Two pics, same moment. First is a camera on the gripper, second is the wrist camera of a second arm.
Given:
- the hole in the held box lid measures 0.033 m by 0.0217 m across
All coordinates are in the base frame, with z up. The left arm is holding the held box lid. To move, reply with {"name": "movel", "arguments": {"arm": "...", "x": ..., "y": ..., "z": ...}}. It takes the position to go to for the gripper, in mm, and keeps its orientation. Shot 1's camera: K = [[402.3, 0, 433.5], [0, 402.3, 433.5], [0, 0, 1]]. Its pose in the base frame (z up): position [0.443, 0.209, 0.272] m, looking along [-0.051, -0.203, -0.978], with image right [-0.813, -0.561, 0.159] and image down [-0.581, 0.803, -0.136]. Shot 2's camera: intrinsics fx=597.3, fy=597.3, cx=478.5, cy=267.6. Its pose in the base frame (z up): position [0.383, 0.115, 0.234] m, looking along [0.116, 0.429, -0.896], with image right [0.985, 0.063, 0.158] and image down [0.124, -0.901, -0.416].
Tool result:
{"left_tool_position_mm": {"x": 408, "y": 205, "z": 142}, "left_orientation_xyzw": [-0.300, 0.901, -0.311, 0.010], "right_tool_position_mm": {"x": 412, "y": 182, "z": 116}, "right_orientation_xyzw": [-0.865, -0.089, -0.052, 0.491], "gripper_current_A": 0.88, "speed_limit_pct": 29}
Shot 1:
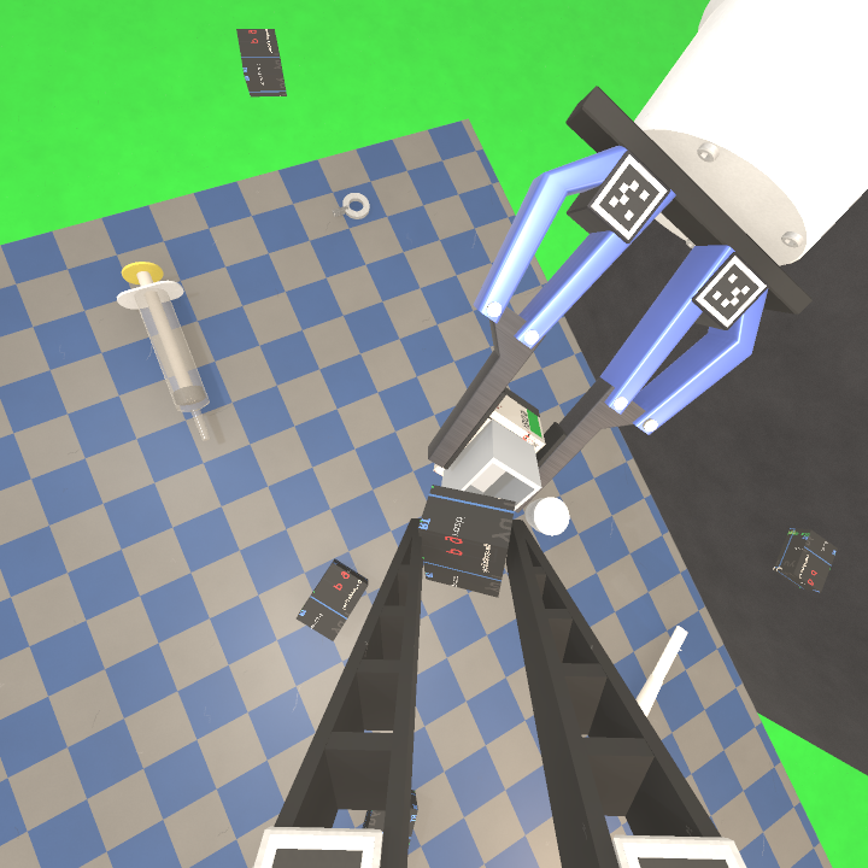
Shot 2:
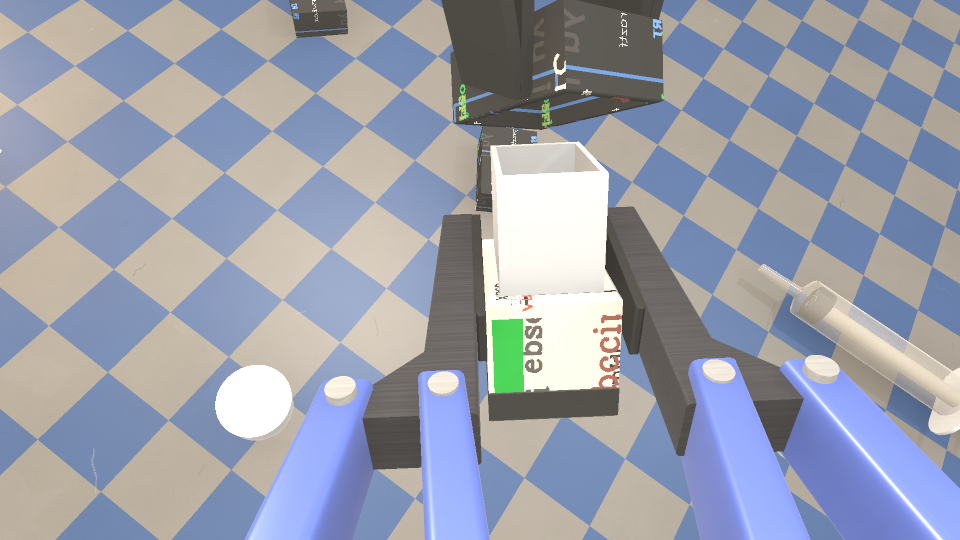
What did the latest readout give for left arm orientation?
[-0.300, 0.901, -0.311, 0.010]

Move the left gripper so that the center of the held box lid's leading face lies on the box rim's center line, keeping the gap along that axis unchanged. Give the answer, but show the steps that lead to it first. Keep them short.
Now at {"x": 408, "y": 205, "z": 142}
Move by {"x": -3, "y": -4, "z": 3}
x: 408 - 3 = 405
y: 205 - 4 = 201
z: 142 + 3 = 145
Answer: {"name": "movel", "arguments": {"arm": "left", "x": 405, "y": 201, "z": 145}}
